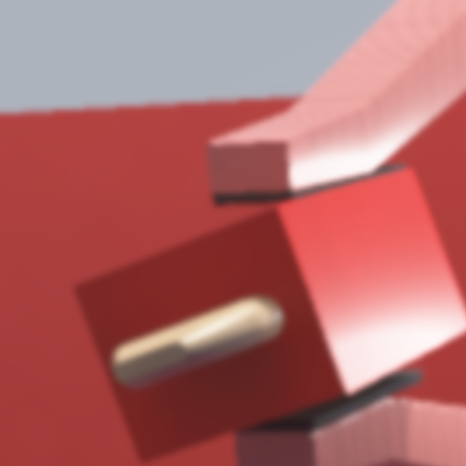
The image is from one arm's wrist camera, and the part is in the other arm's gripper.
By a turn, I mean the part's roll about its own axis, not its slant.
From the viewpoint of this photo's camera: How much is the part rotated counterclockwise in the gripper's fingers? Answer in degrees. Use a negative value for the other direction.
+17
